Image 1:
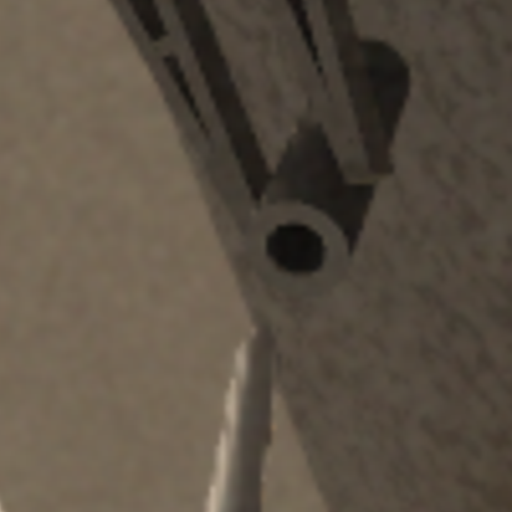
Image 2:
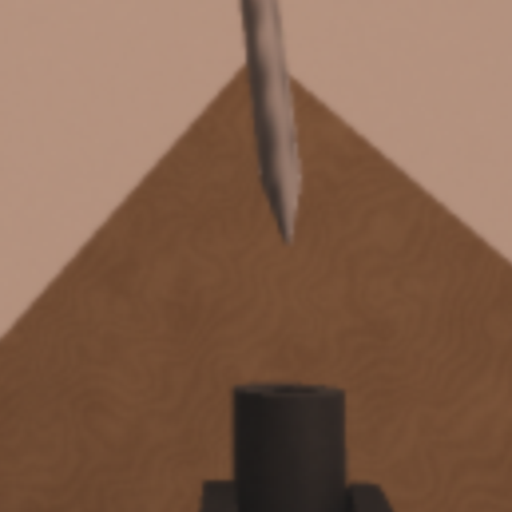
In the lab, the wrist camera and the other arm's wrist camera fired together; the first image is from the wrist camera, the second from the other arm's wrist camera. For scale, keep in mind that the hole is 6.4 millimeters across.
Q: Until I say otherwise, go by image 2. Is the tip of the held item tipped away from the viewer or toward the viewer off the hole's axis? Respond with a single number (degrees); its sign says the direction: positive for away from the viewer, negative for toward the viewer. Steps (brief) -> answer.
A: If it were straight, the held item would be seen about 90° from end-on
It's seen about 94° from end-on
Its tail end leans 94 - 90 = 4° away from the viewer, so its tip points toward the viewer
Final answer: -4
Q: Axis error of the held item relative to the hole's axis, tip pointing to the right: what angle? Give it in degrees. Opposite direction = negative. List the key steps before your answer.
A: Tip at [288, 243]
20 mm back along its center line: [267, 66]
If it were straight, that would be at [284, 63]
The difference has a component of 17.5 px to the left
At about 8.68 px/mm, that's 17.5 / 8.68 = 2.0 mm
Its tail end leans asin(2.0 / 20) = 6° that way, so its tip points to the right
Final answer: +6
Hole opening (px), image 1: [296, 250]
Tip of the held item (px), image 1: [265, 321]
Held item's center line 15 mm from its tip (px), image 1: [251, 406]
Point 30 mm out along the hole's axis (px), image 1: [235, 399]
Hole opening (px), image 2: [287, 389]
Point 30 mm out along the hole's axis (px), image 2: [282, 107]
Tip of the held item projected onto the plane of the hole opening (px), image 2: [291, 389]
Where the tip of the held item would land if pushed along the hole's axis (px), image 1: [294, 252]
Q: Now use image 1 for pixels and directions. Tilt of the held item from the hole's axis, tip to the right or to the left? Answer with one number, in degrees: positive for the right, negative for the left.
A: -7
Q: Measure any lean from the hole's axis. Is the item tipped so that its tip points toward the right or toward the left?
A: Its tip points toward the left.
